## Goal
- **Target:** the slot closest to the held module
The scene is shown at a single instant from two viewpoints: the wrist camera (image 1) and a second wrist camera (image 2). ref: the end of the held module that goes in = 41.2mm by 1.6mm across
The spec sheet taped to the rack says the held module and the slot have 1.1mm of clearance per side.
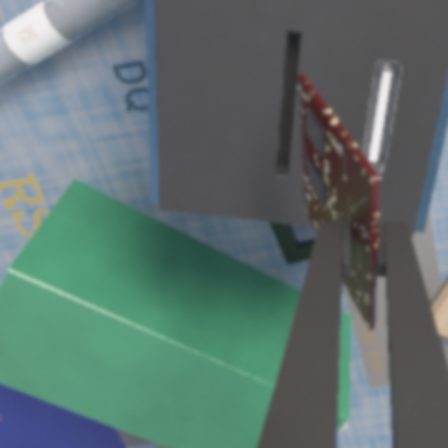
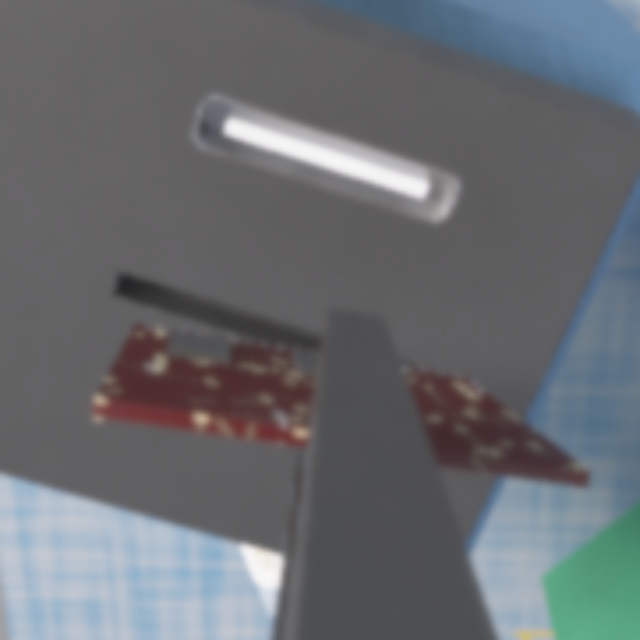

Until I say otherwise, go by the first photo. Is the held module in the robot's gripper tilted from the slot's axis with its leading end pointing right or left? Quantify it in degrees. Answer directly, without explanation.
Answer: 21° left
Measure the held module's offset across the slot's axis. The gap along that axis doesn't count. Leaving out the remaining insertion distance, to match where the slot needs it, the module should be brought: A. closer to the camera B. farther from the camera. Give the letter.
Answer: A
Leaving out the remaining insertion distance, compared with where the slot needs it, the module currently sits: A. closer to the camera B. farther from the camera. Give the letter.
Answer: B
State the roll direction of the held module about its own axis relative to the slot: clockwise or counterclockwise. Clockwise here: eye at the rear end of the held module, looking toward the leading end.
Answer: counterclockwise
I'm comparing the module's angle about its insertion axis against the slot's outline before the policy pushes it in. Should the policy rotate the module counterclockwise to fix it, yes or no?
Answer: No.
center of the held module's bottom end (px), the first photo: (303, 145)
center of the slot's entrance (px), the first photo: (287, 108)
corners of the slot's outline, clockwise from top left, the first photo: (286, 31), (301, 32), (288, 176), (275, 174)
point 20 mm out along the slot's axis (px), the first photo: (280, 139)
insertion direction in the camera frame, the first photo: [-0.02, -0.53, 0.85]
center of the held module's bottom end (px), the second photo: (299, 354)
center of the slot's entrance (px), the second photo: (267, 331)
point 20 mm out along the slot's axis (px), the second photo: (254, 405)
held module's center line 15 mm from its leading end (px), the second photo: (309, 374)
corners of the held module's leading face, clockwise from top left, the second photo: (136, 323), (459, 372), (457, 385), (134, 335)
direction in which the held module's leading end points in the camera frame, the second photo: [-0.10, -0.07, 0.99]
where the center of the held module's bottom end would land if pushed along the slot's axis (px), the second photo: (305, 302)
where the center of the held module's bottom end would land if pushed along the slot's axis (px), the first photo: (307, 122)
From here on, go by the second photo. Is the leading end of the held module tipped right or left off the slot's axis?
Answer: left
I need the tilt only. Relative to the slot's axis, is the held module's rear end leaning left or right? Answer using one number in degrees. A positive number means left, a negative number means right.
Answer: -5
